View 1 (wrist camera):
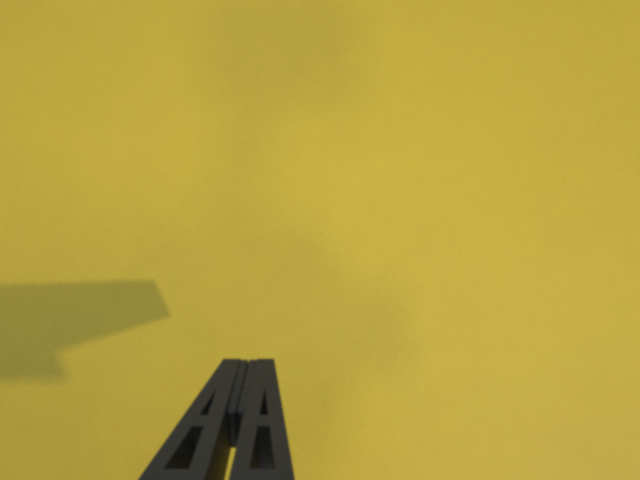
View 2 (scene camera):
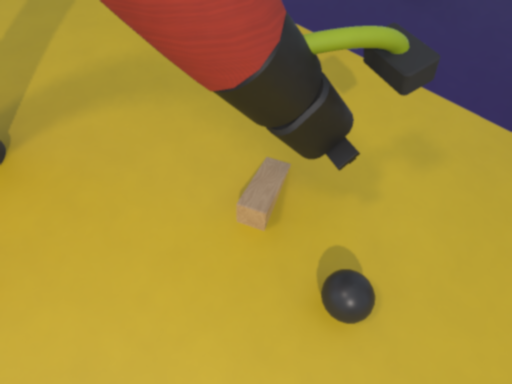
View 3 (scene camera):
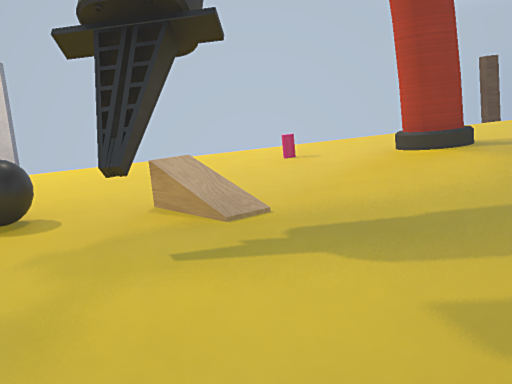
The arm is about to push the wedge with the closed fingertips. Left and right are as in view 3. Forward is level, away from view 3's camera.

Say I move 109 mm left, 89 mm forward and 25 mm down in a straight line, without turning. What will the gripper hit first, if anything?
The ball
